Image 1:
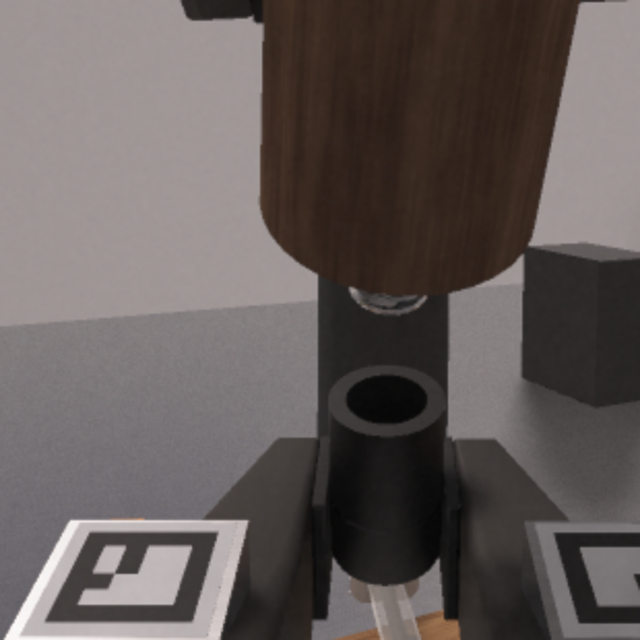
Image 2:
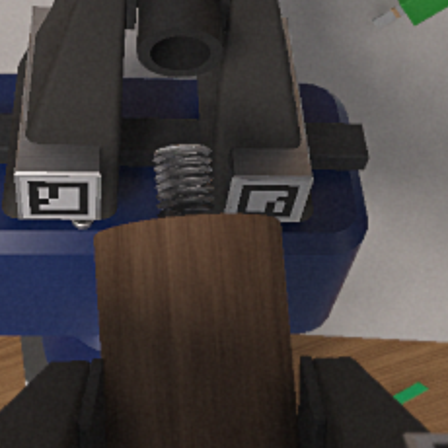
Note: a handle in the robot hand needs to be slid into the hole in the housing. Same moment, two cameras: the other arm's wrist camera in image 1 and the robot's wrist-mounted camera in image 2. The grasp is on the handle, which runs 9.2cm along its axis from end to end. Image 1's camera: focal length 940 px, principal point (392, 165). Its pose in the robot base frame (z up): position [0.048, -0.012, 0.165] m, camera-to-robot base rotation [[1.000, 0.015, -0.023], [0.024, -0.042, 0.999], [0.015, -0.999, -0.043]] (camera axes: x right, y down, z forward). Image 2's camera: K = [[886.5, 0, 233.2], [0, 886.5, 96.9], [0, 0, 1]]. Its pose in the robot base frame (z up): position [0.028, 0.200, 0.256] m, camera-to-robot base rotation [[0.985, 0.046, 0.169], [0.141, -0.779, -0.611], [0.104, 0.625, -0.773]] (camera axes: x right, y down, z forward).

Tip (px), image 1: (388, 287)
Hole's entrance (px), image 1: (386, 398)
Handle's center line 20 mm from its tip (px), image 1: (403, 153)
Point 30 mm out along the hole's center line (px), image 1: (387, 187)
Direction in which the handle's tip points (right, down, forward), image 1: [-0.08, 0.80, 0.59]
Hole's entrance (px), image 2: (180, 53)
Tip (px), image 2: (181, 150)
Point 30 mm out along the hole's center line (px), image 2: (183, 208)
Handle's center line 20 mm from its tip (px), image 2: (190, 269)
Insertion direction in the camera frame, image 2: [-0.05, -0.85, 0.53]
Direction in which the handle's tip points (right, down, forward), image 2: [-0.09, -0.95, 0.29]
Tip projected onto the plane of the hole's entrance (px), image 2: (179, 62)
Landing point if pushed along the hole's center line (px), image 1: (388, 411)

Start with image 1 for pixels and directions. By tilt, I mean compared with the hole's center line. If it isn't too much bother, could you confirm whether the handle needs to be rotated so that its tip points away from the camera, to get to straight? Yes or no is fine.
No

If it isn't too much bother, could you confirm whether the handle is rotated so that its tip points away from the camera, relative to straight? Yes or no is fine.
Yes

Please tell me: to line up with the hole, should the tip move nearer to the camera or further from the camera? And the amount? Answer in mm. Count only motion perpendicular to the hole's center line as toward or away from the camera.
3 mm further

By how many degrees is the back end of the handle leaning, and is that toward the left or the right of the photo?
4.3°, toward the right.

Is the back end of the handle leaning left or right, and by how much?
Right, 4.3°

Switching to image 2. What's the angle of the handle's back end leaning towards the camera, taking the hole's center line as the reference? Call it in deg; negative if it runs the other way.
-14.8

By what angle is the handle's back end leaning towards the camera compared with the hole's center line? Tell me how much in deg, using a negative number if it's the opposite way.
-14.8
